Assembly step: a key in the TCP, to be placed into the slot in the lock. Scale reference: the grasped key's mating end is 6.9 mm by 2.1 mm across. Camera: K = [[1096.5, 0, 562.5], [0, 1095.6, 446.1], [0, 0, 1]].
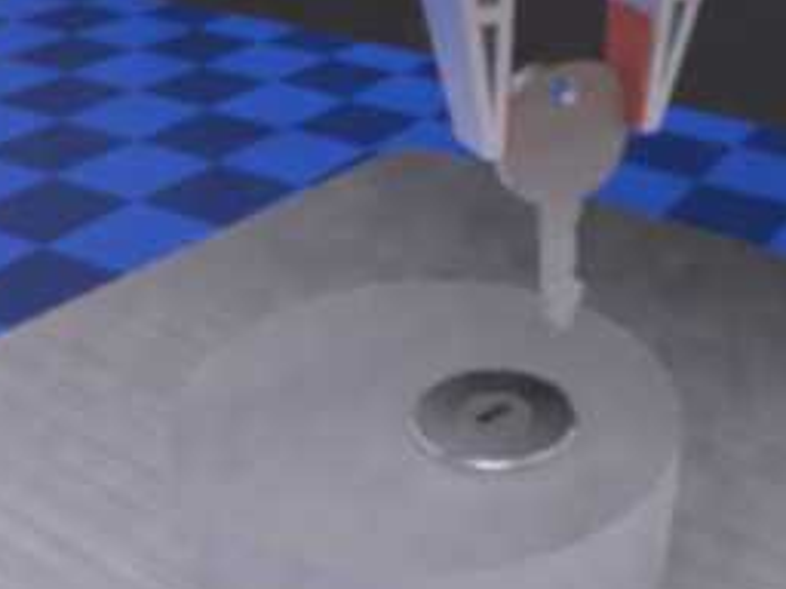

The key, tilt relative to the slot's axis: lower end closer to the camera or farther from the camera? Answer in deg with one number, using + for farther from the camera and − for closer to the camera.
0.5

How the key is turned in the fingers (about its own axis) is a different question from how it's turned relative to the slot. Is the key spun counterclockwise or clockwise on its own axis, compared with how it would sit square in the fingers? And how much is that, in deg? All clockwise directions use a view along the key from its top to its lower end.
Hard to tell from this view: probably between 13.0 degrees clockwise and 19.0 degrees counterclockwise. I'd look again from closer, or from another side.

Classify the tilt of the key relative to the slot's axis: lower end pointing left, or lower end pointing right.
Right

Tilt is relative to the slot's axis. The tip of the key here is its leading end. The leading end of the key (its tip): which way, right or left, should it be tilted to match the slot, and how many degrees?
Left, 2.6°

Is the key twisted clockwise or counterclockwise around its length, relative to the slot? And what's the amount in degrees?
Unclear from this view: somewhere between 26.0 degrees clockwise and 6.0 degrees counterclockwise. A closer look or another angle would help.
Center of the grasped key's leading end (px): (563, 324)
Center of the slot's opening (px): (494, 413)
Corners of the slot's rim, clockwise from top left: (473, 418), (505, 402), (515, 408), (483, 424)
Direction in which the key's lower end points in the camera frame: [0.01, 0.79, 0.61]
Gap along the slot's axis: 18 mm
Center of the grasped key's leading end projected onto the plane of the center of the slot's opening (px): (559, 413)
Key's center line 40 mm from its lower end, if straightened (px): (572, 87)
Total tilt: 2.6 degrees
